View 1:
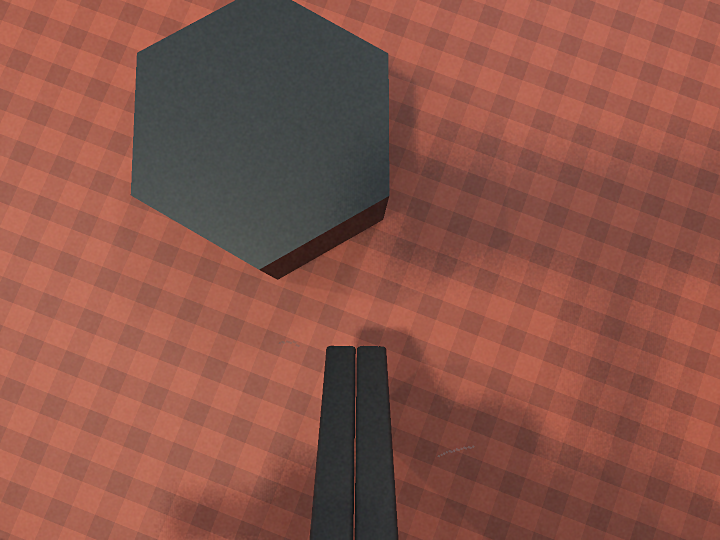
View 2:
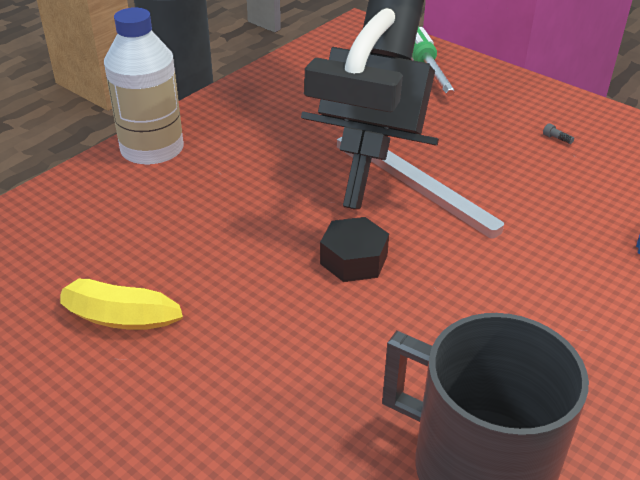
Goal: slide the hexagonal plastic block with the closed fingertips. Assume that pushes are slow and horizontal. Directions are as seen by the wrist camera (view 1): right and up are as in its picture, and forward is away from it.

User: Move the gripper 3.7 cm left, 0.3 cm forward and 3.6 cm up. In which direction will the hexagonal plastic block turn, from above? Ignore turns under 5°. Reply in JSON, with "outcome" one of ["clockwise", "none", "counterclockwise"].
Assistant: {"outcome": "clockwise"}
